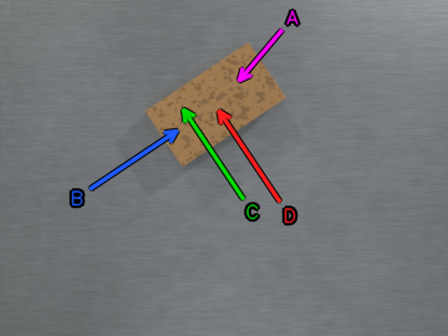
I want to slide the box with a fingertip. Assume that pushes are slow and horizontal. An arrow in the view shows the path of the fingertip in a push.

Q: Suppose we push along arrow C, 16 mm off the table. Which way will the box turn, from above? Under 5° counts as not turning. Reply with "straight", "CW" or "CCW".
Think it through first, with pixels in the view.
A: The push goes from (242, 198) to (183, 110).
In the view, it goes mostly up.
The center of mass is at (214, 104).
The push's line passes left of the center of mass.
Pushing up, left of the center of mass, turns it clockwise.
Answer: CW
